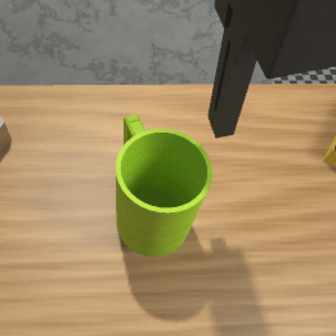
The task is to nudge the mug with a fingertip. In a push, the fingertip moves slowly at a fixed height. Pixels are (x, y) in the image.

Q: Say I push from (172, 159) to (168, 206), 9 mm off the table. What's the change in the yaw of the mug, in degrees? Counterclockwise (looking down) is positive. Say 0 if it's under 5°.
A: -19
